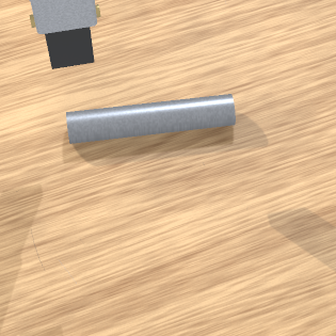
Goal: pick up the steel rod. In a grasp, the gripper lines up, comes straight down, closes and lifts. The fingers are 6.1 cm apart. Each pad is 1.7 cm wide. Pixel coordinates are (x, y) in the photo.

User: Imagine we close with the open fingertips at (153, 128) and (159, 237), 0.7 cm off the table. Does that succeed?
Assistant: No
